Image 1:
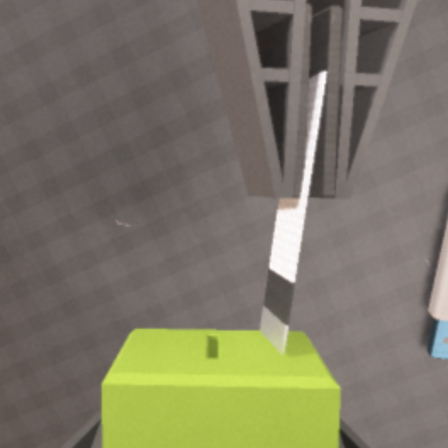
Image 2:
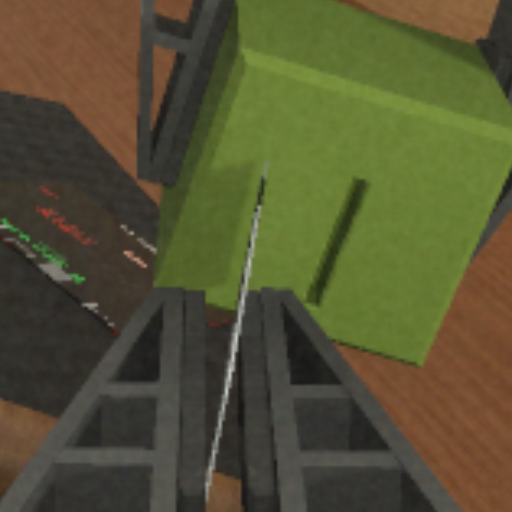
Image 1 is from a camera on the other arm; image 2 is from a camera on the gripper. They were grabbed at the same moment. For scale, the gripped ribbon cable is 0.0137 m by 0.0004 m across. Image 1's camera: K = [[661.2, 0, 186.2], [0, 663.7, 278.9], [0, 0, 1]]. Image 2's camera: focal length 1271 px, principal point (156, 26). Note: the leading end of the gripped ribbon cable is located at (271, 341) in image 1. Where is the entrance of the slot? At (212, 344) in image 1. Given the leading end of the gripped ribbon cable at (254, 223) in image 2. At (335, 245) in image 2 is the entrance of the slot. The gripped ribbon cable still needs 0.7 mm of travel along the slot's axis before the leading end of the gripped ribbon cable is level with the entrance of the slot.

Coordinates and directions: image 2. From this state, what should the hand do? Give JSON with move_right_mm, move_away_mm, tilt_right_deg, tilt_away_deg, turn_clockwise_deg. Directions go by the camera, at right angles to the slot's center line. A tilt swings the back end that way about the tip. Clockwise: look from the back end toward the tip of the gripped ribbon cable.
{"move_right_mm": 7.7, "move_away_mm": 3.8, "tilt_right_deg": 6, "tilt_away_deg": 3, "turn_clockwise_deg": 8}
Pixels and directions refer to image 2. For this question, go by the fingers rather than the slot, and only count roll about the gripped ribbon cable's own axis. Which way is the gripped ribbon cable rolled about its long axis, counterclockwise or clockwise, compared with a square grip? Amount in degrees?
10 deg clockwise
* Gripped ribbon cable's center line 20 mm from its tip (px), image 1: (291, 205)
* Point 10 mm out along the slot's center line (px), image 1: (213, 277)
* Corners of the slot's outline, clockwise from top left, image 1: (208, 333), (217, 334), (218, 357), (207, 357)
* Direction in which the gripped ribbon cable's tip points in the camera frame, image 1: [-0.13, 0.98, 0.15]
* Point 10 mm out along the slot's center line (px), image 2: (344, 298)
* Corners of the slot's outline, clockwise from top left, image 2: (353, 179), (368, 184), (317, 307), (303, 303)
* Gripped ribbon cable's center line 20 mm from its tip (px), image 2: (235, 329)
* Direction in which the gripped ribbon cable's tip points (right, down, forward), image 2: [0.15, -0.30, 0.94]
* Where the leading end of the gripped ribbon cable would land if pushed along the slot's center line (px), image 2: (254, 220)
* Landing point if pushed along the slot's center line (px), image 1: (271, 346)
